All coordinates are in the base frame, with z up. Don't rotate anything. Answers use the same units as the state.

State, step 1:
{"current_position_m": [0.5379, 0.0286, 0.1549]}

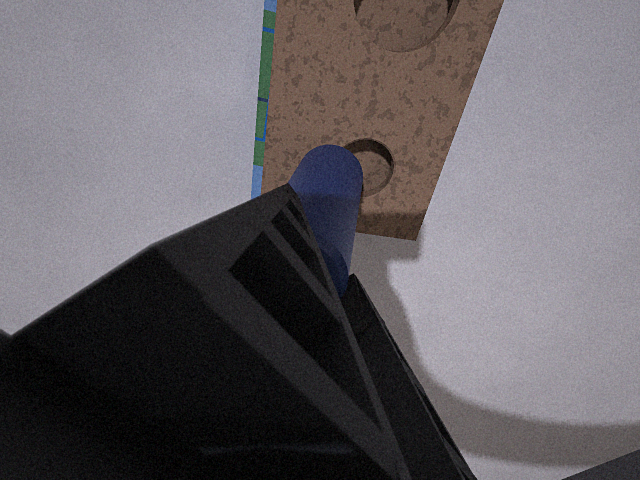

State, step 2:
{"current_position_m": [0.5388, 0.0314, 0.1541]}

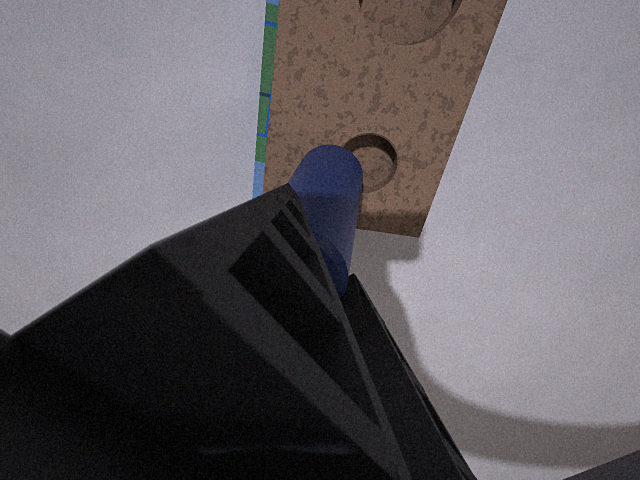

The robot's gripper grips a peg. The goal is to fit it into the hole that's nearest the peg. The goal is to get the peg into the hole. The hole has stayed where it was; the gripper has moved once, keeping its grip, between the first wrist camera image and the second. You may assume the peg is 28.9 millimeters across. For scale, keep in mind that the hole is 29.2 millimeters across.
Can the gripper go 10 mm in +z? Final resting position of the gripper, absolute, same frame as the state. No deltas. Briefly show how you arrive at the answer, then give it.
Now at [0.5388, 0.0314, 0.1541]
Move by [0.0000, 0.0000, 0.0100]
x: 0.5388 + 0.0000 = 0.5388
y: 0.0314 + 0.0000 = 0.0314
z: 0.1541 + 0.0100 = 0.1641
=> [0.5388, 0.0314, 0.1641]
